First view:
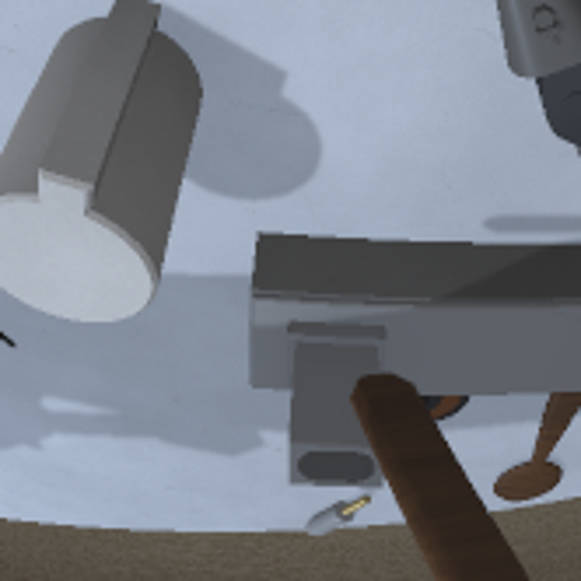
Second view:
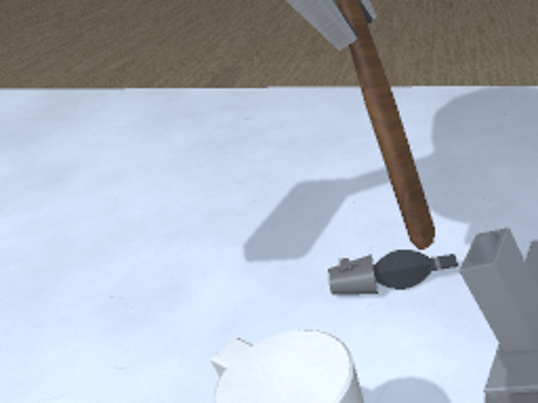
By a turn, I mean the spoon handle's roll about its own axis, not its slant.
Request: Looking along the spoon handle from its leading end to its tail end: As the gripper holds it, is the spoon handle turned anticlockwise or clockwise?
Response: anticlockwise
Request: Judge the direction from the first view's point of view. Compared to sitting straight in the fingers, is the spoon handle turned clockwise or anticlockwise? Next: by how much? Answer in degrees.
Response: 7° clockwise
